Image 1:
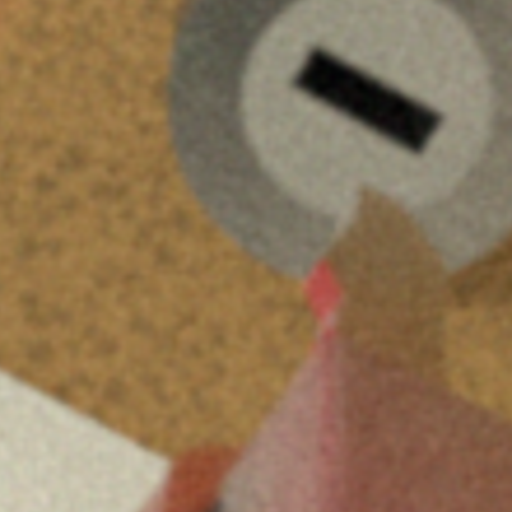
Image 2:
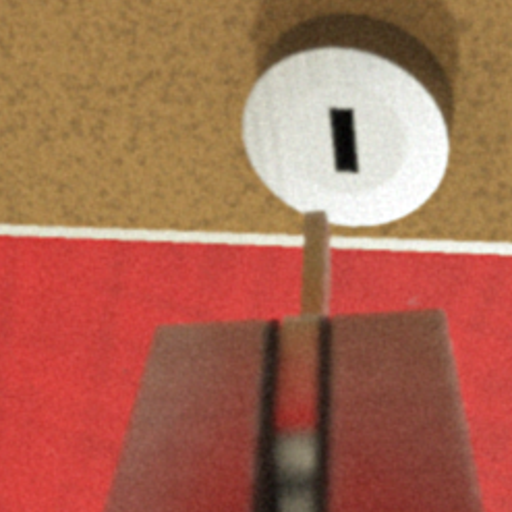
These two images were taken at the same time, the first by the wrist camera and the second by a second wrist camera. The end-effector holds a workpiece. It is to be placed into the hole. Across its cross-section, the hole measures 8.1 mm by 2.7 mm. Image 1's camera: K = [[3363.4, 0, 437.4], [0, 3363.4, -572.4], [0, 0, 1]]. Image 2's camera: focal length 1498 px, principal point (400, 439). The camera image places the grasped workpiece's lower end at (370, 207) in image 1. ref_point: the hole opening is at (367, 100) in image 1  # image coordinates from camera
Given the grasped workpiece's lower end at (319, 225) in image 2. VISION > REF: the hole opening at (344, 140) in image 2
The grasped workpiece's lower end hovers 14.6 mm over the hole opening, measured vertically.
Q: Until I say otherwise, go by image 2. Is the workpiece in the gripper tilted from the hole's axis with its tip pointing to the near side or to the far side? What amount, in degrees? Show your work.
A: Tip at (319, 225)
30 mm back along its center line: (312, 425)
If it were straight, that would be at (255, 442)
The difference has a component of 28.4 px to the near side
At about 8.38 px/mm, that's 28.4 / 8.38 = 3.4 mm
Its back end leans asin(3.4 / 30) = 7° that way, so its tip points to the far side
So: Far side, 7°

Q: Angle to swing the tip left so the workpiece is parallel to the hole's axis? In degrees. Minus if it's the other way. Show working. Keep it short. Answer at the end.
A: Tip at (319, 225)
30 mm back along its center line: (312, 425)
If it were straight, that would be at (255, 442)
The difference has a component of 49.1 px right
At about 12.17 px/mm, that's 49.1 / 12.17 = 4.0 mm
Its back end leans asin(4.0 / 30) = 8° that way, so its tip points left
So: -8
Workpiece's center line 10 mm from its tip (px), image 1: (367, 327)
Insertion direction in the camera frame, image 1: [-0.03, -0.16, 0.99]
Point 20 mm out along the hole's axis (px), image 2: (309, 259)
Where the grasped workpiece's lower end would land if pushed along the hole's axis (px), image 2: (344, 140)
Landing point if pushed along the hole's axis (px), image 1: (367, 99)
